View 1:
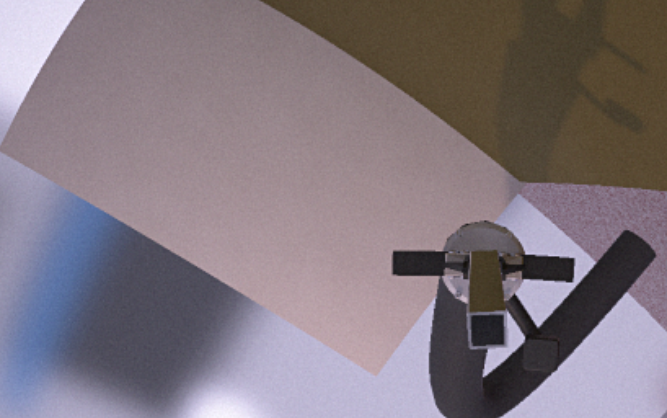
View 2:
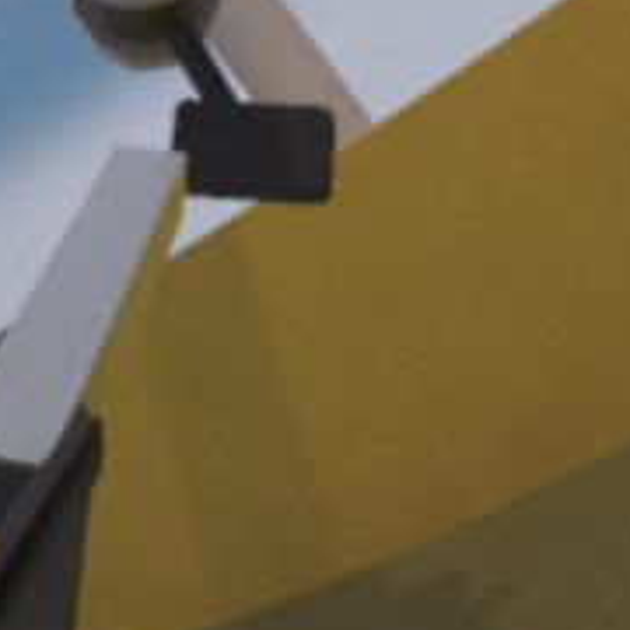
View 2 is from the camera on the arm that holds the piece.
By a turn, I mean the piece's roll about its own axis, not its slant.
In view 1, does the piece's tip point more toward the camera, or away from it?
Toward

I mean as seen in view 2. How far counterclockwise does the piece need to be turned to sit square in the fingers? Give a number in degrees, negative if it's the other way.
5
